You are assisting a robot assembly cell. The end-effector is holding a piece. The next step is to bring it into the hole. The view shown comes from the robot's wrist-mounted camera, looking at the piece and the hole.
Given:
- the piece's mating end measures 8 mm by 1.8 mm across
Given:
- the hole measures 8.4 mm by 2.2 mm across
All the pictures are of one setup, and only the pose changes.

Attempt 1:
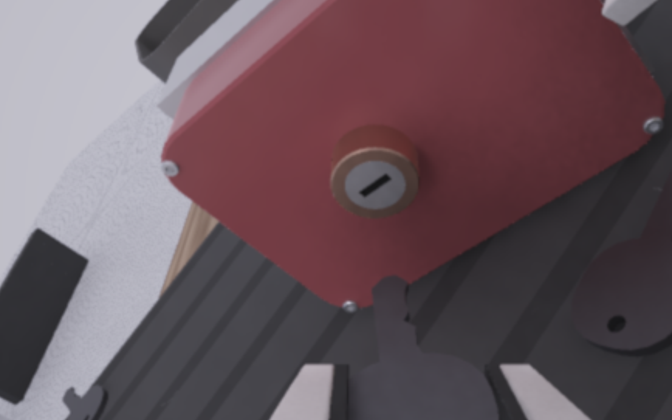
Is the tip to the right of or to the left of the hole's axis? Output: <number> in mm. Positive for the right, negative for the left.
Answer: +2.6
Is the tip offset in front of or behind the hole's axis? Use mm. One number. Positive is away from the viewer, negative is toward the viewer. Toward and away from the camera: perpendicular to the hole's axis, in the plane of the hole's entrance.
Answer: +2.8
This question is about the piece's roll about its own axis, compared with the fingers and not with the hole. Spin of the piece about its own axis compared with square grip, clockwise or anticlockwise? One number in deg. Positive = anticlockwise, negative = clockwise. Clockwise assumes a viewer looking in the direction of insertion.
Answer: +11
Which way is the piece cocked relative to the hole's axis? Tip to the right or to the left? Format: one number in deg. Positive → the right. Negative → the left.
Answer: -4
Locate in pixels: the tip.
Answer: (390, 279)

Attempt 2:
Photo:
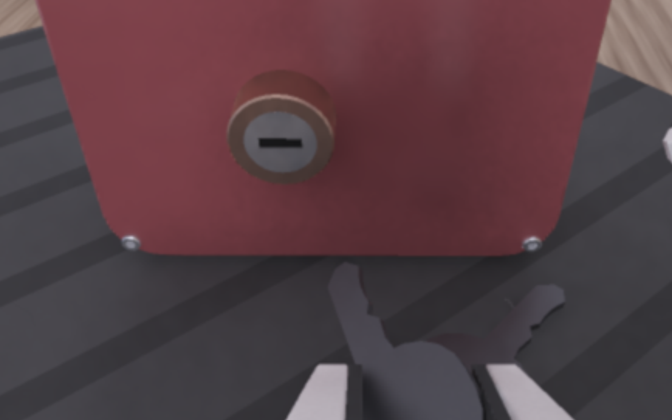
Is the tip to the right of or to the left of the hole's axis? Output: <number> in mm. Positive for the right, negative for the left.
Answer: +14.4
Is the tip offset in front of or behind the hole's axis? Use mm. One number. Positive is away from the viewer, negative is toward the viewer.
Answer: +19.6
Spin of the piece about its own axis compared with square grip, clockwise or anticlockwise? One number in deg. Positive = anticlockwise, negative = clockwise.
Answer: +32
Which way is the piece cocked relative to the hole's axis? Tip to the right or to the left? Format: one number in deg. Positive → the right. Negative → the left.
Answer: -17
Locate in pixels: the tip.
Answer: (342, 267)

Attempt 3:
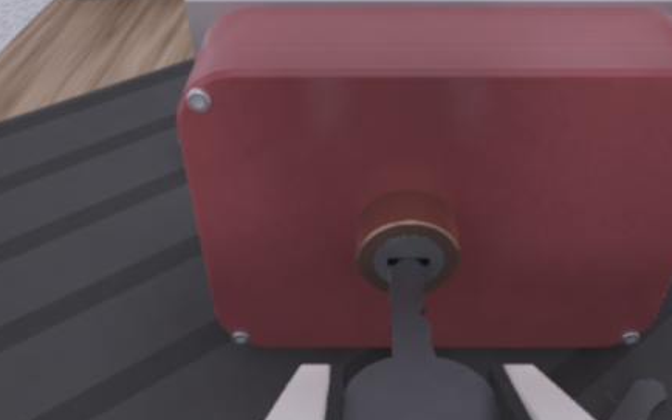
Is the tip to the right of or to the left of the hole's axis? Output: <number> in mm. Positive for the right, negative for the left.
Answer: 0.0
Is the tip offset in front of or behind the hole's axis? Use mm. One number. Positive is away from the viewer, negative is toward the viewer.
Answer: 0.0
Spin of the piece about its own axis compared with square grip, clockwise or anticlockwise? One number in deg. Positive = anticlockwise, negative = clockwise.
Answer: 0
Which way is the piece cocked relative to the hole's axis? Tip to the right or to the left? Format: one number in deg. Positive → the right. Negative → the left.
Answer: 0
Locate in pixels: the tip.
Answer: (408, 262)
